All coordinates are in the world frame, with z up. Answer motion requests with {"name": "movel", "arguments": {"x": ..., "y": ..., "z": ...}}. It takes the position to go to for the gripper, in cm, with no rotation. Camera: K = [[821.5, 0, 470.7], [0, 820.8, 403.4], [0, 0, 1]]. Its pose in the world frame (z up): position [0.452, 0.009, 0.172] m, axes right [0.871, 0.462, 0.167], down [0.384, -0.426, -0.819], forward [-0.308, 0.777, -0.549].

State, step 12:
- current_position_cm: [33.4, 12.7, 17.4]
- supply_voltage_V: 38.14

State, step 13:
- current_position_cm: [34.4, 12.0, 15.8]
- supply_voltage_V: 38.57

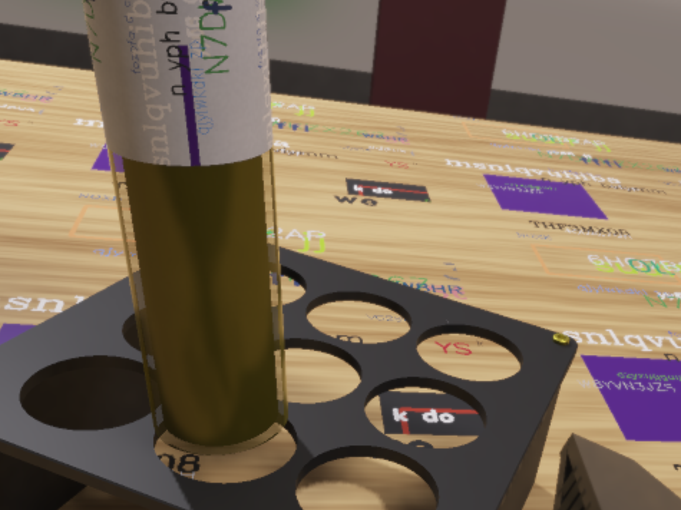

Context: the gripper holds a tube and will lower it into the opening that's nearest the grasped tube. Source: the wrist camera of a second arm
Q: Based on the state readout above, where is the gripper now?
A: [34.4, 12.0, 15.8]
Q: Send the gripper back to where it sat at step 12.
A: {"name": "movel", "arguments": {"x": 33.4, "y": 12.7, "z": 17.4}}
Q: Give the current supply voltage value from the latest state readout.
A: 38.57 V
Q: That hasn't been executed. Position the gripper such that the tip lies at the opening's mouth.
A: {"name": "movel", "arguments": {"x": 34.6, "y": 11.9, "z": 15.5}}
